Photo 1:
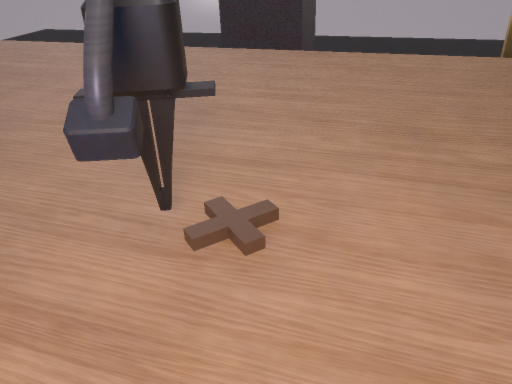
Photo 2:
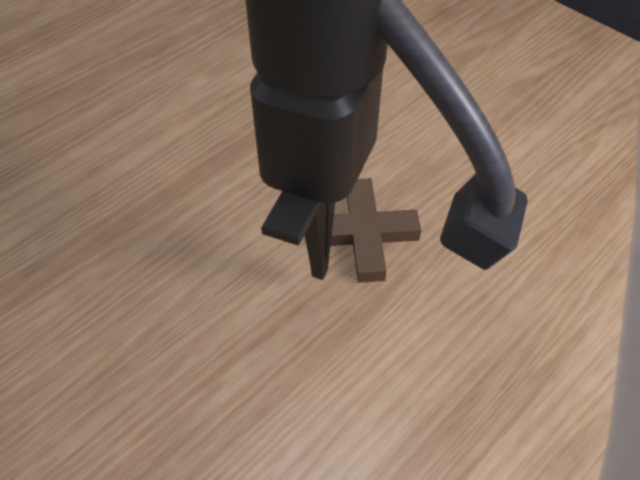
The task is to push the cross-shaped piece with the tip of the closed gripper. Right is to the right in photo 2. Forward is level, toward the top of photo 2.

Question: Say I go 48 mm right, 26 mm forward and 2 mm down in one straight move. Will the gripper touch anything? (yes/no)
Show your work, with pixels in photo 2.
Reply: Path of the gripper's tip: (320, 274) to (394, 242)
Height above the table: 18 mm to 17 mm
Nothing is in the way.
Answer: no
